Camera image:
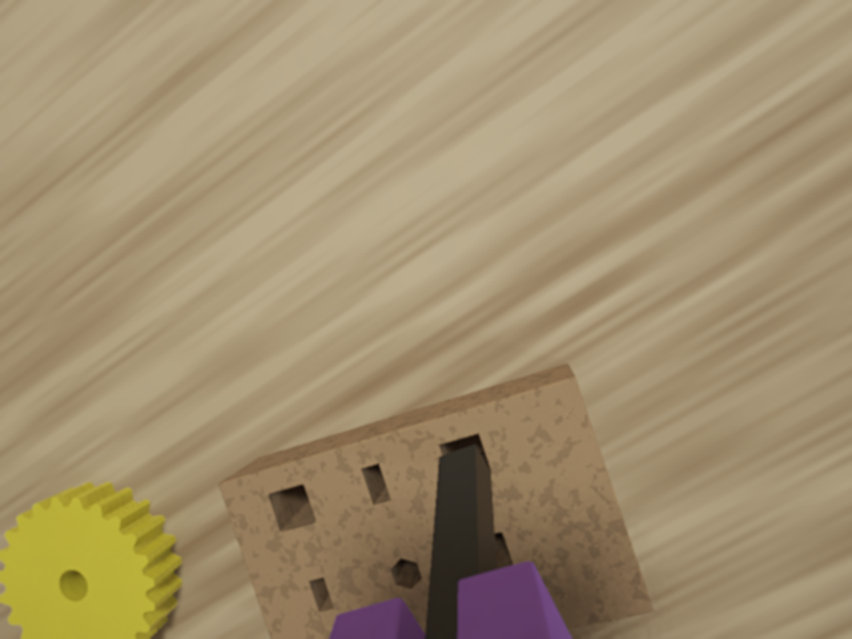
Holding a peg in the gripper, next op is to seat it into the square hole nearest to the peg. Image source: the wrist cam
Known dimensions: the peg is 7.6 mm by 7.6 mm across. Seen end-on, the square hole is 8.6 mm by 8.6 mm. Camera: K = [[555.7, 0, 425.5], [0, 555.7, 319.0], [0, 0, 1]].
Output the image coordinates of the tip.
[465, 465]
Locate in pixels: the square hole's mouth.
[465, 459]
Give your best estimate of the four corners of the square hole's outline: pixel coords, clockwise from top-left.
[438, 444], [478, 432], [492, 473], [452, 485]
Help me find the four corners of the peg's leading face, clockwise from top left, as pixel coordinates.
[438, 456], [475, 444], [491, 474], [455, 486]
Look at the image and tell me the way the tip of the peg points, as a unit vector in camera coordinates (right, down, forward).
[0.07, -0.40, 0.92]
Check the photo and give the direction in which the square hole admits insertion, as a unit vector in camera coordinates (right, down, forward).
[0.17, -0.06, 0.98]
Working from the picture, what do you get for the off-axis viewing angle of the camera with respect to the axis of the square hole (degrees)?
18.5°
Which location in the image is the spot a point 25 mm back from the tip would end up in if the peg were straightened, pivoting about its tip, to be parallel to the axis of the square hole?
[448, 520]
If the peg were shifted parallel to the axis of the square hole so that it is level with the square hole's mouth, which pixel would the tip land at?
[468, 456]
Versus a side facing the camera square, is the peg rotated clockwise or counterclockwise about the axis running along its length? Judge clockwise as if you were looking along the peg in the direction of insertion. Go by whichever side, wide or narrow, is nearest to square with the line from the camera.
counterclockwise
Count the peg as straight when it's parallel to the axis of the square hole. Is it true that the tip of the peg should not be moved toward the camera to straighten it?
Yes
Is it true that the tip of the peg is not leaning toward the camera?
No
